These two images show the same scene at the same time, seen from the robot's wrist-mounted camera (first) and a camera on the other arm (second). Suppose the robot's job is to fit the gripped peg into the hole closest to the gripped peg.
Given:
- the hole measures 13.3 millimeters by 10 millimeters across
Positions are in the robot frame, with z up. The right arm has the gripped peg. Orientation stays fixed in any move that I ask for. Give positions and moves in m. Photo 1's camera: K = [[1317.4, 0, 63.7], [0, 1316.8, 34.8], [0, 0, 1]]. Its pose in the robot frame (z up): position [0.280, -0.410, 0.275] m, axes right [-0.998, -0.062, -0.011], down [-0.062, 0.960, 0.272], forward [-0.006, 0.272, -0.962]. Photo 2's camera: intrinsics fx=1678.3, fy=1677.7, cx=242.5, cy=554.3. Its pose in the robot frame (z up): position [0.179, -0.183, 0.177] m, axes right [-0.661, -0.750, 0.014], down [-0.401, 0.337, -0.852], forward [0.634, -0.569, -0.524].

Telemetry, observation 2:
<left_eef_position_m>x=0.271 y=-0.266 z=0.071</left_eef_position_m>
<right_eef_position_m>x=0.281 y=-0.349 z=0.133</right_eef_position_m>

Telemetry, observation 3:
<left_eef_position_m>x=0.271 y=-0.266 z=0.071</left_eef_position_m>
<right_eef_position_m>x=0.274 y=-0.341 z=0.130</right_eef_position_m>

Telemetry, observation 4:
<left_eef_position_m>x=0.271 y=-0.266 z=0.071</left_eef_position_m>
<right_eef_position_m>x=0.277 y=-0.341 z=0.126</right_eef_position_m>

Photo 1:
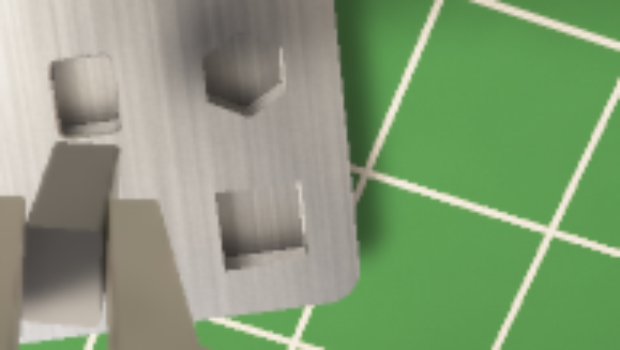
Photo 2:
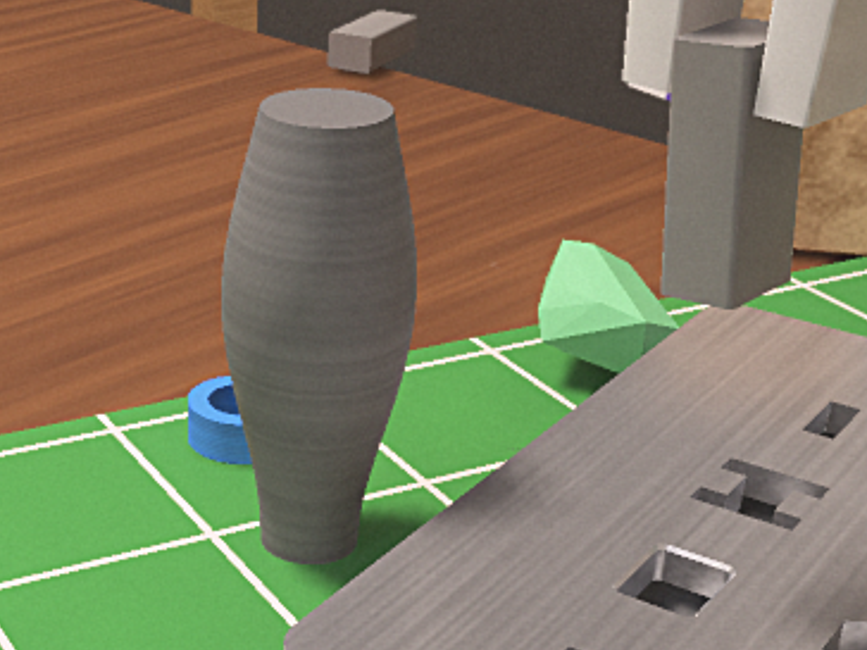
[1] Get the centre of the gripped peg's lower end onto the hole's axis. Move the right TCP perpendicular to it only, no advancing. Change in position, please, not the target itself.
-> x=0.000 y=0.000 z=0.000
